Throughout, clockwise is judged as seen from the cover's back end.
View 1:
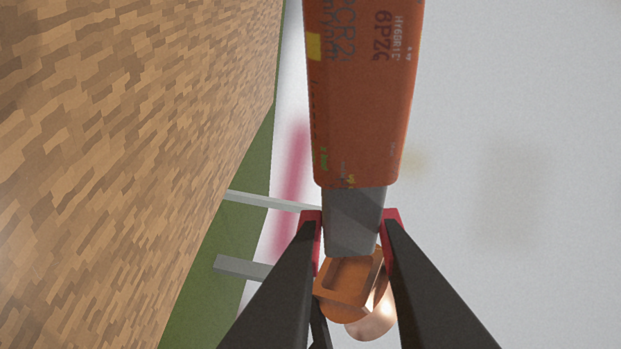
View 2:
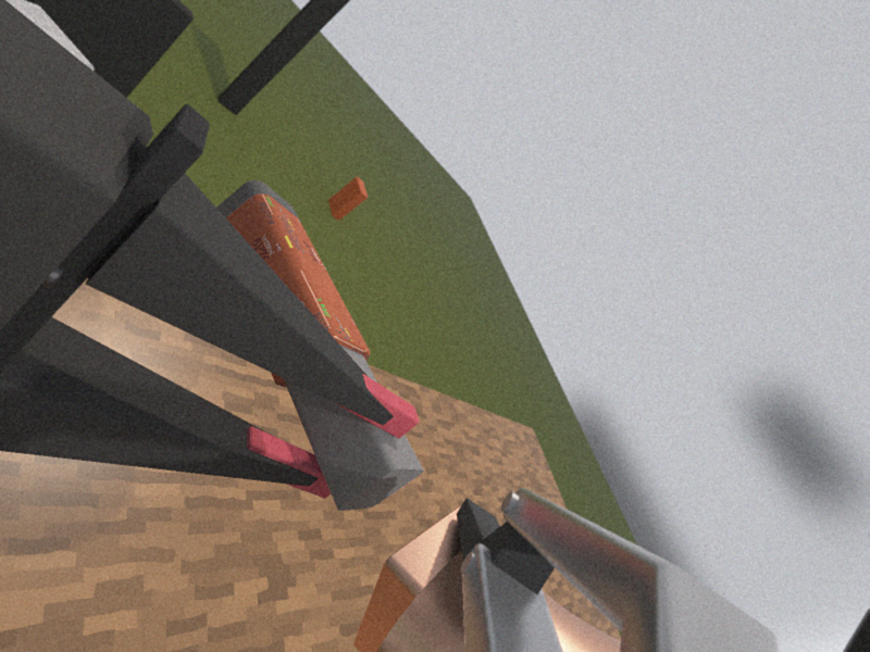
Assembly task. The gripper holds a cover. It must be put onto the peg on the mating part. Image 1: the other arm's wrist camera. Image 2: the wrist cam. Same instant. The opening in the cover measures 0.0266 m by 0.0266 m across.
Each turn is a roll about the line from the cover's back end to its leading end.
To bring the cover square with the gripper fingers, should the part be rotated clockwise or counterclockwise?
Clockwise
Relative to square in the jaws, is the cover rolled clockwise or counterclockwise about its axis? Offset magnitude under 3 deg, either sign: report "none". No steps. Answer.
Counterclockwise
